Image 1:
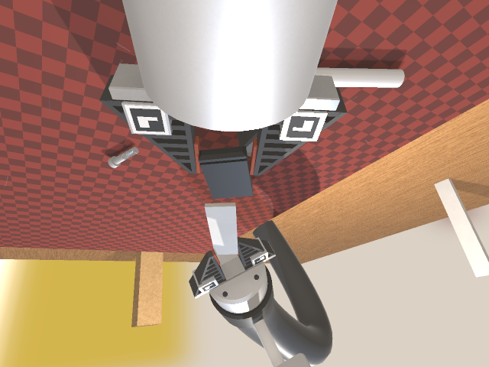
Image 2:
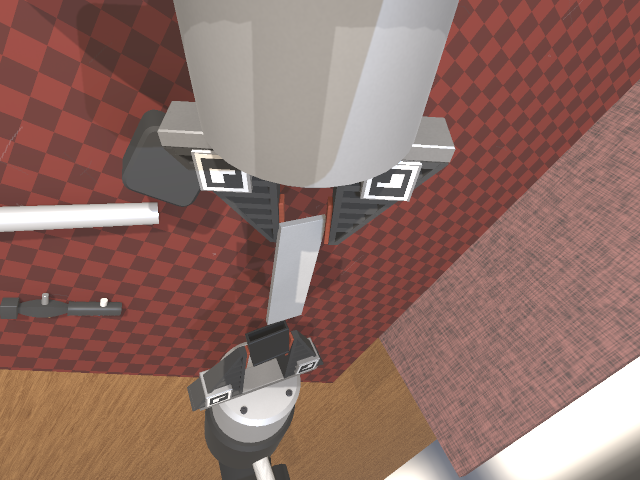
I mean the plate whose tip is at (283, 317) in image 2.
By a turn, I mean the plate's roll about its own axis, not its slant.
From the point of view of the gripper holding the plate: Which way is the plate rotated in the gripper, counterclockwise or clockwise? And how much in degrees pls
Counterclockwise, 24 degrees
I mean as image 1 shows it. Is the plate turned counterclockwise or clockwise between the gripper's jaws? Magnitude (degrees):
Clockwise, 24 degrees
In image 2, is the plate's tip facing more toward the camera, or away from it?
Away
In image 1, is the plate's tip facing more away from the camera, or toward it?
Toward
